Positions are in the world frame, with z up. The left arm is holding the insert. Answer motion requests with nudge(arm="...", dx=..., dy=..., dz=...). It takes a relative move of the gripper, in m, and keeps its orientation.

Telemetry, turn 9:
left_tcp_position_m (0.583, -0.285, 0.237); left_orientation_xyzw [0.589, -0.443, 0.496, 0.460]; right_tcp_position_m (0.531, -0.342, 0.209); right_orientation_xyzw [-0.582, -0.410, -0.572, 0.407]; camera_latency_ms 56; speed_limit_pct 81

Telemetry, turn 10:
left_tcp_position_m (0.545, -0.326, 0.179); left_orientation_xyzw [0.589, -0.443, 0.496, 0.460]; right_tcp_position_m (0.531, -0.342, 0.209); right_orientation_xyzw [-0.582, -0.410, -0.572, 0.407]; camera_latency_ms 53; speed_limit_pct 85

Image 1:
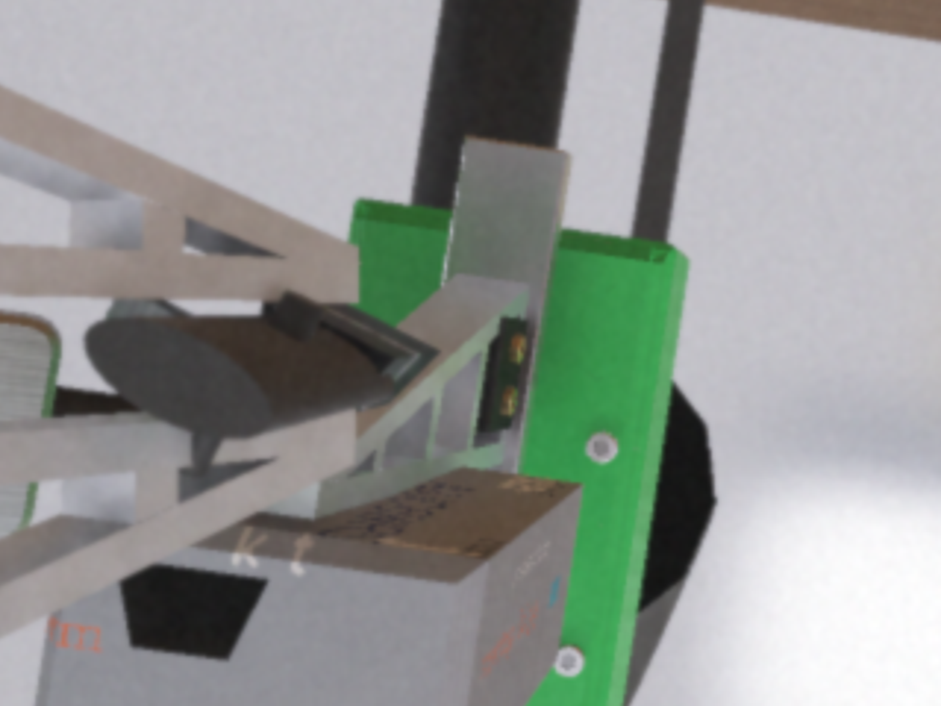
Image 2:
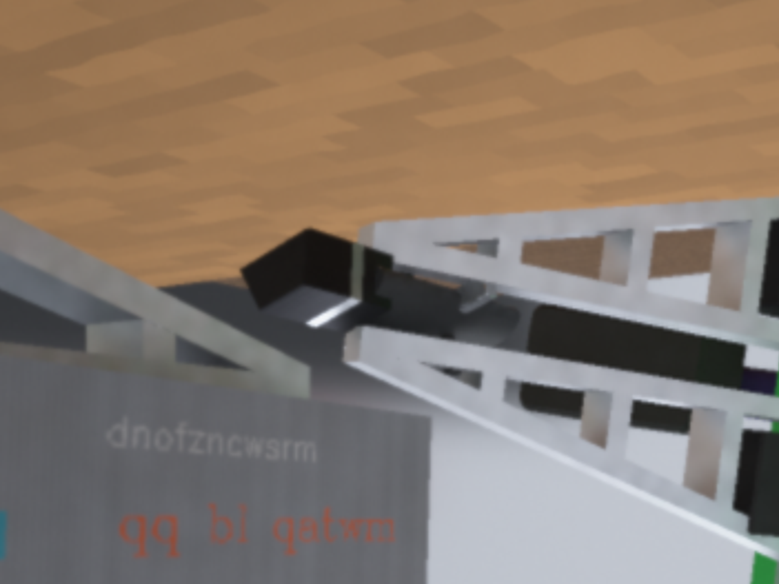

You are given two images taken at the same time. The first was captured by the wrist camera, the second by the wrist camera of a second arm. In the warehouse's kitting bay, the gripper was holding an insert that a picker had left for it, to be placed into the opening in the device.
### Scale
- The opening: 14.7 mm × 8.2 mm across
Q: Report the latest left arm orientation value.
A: [0.589, -0.443, 0.496, 0.460]
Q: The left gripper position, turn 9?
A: (0.583, -0.285, 0.237)
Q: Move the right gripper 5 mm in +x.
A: nudge(arm="right", dx=0.005, dy=0.000, dz=0.000)
